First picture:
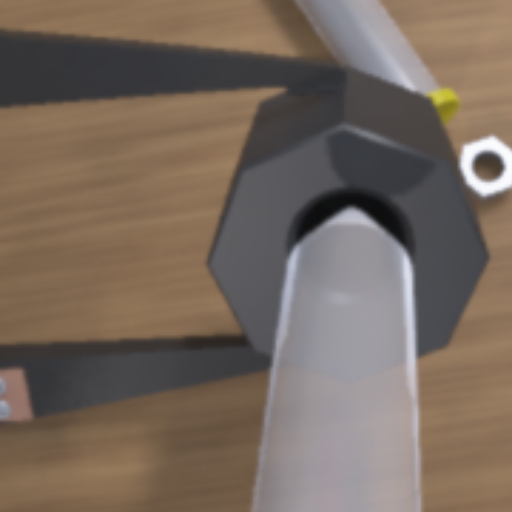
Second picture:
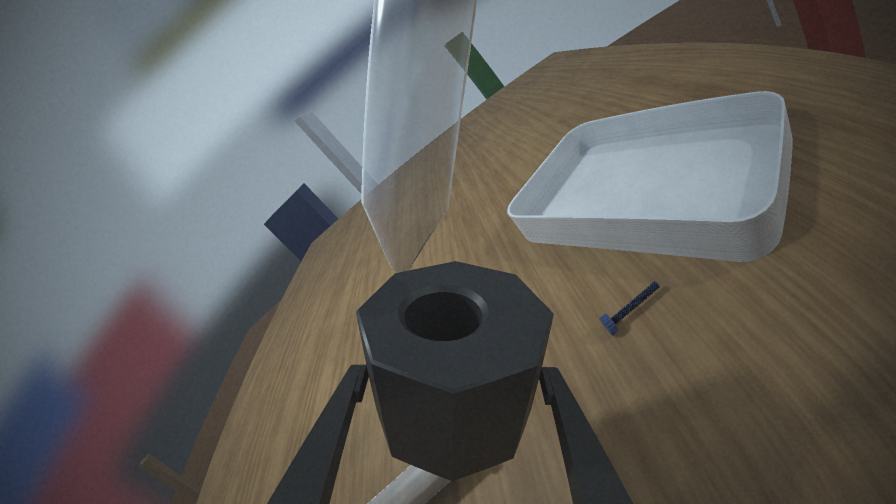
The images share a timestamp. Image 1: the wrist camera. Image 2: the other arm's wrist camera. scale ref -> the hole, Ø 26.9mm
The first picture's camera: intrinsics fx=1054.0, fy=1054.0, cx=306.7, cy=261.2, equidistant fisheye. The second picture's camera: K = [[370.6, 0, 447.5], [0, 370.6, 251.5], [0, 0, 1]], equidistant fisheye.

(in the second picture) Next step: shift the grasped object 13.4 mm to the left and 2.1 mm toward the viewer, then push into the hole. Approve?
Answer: No. That move goes the wrong way. Tilt the grasped object's back end 7 degrees to the left and 2 degrees away from the viewer, pivoting on its tip. Move the grasped object 13.4 mm to the right and 2.1 mm toward the viewer. Then slide it straight in.
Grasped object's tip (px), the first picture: (352, 221)
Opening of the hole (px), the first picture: (350, 247)
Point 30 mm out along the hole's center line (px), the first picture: (350, 303)
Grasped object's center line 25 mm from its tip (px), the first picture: (348, 283)
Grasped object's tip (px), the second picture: (400, 266)
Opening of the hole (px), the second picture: (443, 310)
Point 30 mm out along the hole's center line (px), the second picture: (442, 231)
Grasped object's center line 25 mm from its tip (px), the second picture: (405, 194)
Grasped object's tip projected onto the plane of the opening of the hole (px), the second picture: (404, 308)
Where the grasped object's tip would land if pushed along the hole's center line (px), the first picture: (351, 194)
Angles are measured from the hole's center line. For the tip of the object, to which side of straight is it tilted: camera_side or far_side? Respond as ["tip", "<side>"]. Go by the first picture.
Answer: ["tip", "camera_side"]
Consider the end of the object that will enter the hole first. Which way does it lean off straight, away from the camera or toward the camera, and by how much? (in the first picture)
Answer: Toward the camera, 7°
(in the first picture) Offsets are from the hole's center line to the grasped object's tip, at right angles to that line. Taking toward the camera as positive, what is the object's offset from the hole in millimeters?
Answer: 13.6 mm
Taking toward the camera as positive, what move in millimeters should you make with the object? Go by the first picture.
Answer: -13.6 mm
